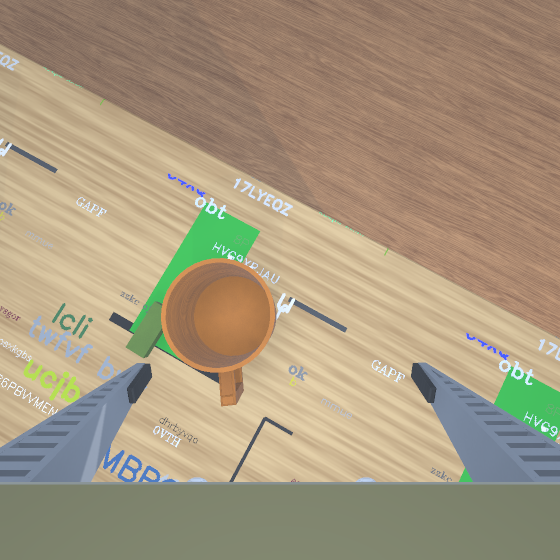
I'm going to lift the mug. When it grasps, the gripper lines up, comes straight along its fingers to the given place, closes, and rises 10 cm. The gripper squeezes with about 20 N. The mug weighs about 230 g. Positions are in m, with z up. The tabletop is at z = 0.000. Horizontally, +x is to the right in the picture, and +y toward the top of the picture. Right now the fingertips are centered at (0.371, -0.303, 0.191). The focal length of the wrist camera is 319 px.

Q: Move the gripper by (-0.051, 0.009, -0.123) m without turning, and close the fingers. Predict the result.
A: It's held firmly, and lifts cleanly.

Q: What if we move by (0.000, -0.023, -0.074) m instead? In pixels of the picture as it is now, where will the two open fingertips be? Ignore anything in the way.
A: (196, 388) and (366, 388)

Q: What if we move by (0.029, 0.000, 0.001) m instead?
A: (220, 370) and (483, 370)

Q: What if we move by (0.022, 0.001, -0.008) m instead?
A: (208, 365) and (453, 364)

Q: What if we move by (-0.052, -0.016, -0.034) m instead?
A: (75, 391) and (285, 391)
